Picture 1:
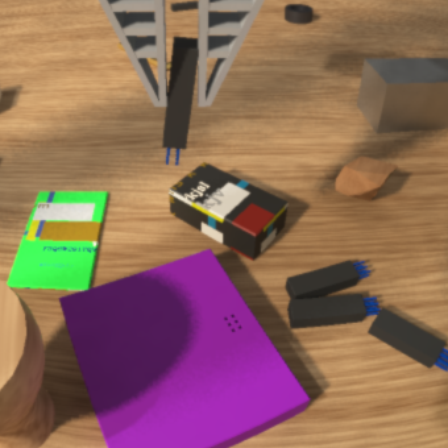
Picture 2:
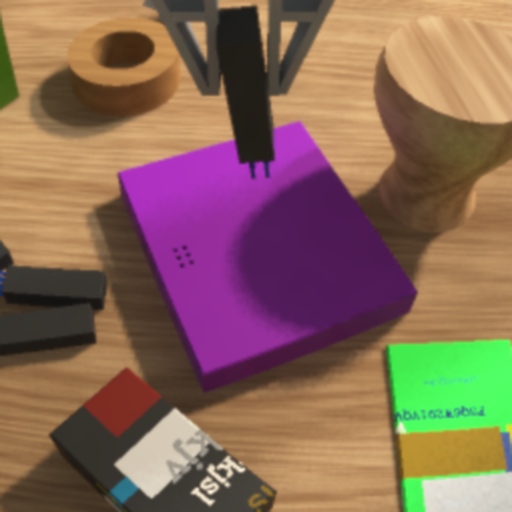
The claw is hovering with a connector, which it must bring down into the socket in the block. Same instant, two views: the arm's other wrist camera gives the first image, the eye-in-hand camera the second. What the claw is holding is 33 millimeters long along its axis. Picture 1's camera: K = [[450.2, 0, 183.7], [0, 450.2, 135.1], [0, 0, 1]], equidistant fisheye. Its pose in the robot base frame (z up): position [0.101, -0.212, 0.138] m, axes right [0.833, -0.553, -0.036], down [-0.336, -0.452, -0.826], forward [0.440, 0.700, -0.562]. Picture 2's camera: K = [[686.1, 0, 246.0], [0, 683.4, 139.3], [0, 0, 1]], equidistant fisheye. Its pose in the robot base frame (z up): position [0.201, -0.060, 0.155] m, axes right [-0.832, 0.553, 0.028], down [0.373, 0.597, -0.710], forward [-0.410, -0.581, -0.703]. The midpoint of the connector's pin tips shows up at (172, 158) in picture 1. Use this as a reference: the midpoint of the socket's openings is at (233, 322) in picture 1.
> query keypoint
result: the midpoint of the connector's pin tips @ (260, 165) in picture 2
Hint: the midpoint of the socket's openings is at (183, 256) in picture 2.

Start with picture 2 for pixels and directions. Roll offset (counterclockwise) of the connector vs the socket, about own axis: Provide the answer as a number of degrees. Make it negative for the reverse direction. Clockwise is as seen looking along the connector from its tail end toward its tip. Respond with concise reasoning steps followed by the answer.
Across its tip, its midline runs from (251, 166) to (269, 165)
Matched to the socket, that would run from (252, 169) to (268, 162)
So it's rolled about 23° clockwise
Final answer: -23

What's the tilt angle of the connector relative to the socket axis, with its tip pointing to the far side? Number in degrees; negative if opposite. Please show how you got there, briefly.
If it were straight, the connector would be seen about 43° from end-on
It's seen about 39° from end-on
Its tail end leans 43 - 39 = 4° to the near side, so its tip points to the far side
Final answer: +4

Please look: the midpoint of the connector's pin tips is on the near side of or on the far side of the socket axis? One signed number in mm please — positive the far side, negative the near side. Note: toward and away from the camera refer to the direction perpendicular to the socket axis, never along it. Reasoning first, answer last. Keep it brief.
Picture 2: tip at (260, 165), socket at (183, 256)
Picture 1: tip at (172, 158), socket at (233, 322)
Let g be the gap along the axis, d the offset away from picture 2's camera, and s the offset to the right in picture 2
s ≈ 16.6 mm
In picture 2 it looks 15.3 mm out along the axis: 0.58 g + 0.81 d - 0.07 s = 15.3
In picture 1 it looks 41.7 mm out along the axis: 0.53 g - 0.83 d - 0.15 s = 41.7
Solving: g = 54.3 mm, d = -18.6 mm
Final answer: -18.6

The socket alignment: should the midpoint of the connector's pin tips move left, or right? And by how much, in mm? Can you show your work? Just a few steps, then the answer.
Tip at (260, 165), socket at (183, 256)
Gap along the axis ≈ 54.1 mm
Pushed straight in, it lands at (250, 317)
Its miss has a component of 66.7 px right
Scale that way ≈ 4.02 px/mm
Offset = 66.7 / 4.02 = 16.6 mm
Final answer: Left, 16.6 mm

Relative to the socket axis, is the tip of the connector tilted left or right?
Right

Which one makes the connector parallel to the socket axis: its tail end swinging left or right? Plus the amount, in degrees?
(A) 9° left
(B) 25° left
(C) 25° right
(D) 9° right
D
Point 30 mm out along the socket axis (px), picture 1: (238, 265)
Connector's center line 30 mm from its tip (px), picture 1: (184, 54)
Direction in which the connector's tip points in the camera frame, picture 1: [-0.11, 0.86, 0.50]
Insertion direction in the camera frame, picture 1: [0.04, 0.83, 0.56]
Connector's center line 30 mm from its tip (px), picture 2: (239, 39)
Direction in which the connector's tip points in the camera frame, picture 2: [0.12, 0.66, 0.75]
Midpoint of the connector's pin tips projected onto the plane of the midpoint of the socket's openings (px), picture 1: (180, 281)
